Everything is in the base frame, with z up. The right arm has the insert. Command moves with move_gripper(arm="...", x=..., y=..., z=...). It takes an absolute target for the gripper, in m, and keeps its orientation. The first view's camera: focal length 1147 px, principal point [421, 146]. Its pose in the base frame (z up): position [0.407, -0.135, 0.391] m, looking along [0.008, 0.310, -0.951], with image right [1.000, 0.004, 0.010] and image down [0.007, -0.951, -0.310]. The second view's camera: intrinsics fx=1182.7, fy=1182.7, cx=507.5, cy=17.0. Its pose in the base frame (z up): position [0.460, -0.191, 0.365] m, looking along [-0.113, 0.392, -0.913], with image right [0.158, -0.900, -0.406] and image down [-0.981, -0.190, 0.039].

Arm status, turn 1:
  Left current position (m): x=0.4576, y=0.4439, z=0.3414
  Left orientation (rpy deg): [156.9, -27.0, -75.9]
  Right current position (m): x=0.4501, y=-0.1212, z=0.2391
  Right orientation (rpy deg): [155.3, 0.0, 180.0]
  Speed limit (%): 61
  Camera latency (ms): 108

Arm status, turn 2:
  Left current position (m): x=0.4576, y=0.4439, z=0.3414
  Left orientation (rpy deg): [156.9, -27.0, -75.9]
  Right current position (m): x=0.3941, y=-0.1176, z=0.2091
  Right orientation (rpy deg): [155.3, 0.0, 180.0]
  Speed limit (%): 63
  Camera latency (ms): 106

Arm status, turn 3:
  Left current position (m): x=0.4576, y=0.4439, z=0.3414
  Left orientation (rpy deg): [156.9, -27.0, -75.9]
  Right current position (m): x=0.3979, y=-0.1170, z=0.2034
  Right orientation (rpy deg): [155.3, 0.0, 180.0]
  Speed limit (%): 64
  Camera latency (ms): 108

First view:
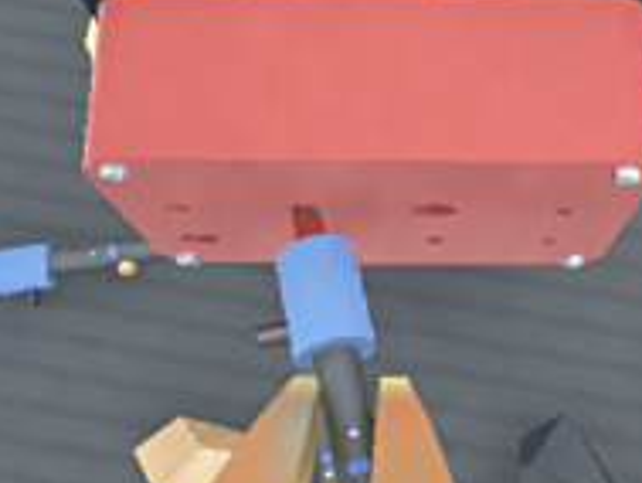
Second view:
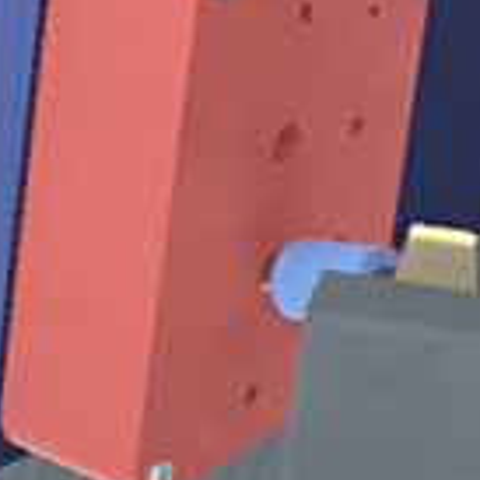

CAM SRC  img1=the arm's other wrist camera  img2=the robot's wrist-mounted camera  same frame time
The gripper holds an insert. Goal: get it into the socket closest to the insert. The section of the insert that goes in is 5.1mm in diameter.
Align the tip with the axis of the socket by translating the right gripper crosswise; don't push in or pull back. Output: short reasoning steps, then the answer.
Now at x=0.3979, y=-0.1170, z=0.2034
Move by x=-0.0001, y=0.0000, z=-0.0015
x: 0.3979 - 0.0001 = 0.3978
y: -0.1170 + 0.0000 = -0.1170
z: 0.2034 - 0.0015 = 0.2019
Final answer: move_gripper(arm="right", x=0.3978, y=-0.1170, z=0.2019)
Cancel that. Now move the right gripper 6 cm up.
move_gripper(arm="right", x=0.3979, y=-0.1170, z=0.2634)
